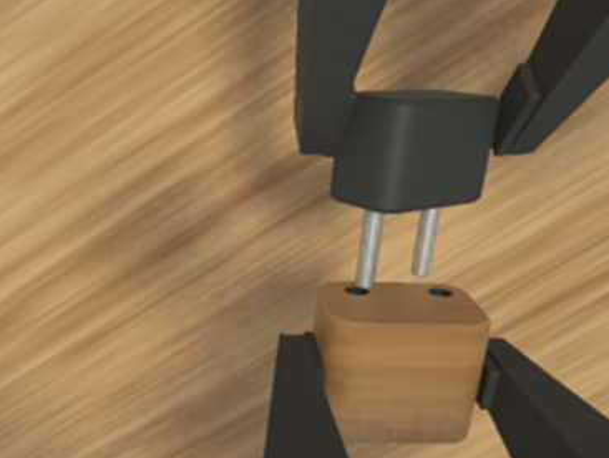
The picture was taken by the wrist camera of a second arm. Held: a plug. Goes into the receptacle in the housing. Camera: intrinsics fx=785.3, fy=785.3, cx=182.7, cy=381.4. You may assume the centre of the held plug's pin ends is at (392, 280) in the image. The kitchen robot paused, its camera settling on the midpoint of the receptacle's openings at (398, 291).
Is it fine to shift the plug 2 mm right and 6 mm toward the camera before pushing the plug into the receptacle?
Not yet. Roll the plug 35° clockwise, as seen from its back end. Then make that move, and push it straight in.

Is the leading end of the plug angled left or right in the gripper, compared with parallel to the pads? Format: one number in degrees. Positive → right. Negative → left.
-1

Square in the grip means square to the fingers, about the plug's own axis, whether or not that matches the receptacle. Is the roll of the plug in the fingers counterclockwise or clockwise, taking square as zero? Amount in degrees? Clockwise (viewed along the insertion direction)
counterclockwise, 29°
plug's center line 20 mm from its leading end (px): (406, 194)
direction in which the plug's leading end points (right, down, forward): [-0.04, 0.91, 0.42]
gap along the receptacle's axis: 1 mm
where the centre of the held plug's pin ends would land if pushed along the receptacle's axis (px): (392, 282)
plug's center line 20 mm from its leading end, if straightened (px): (405, 195)
